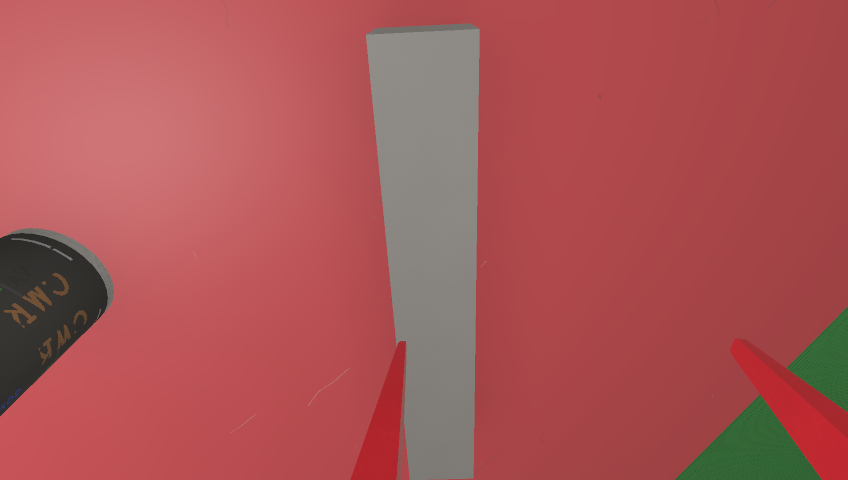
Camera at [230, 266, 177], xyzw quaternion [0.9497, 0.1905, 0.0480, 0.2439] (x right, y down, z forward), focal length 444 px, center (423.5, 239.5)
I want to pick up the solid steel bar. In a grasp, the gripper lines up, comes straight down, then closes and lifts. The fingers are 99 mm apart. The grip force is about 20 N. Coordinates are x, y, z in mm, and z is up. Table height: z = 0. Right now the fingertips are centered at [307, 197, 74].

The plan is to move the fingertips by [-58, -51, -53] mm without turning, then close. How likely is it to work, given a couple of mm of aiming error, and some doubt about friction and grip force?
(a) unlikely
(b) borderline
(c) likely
b

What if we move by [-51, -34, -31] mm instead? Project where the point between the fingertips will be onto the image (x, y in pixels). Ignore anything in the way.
[381, 312]

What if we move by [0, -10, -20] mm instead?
[537, 326]

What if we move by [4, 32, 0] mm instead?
[644, 270]

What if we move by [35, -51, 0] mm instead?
[577, 470]
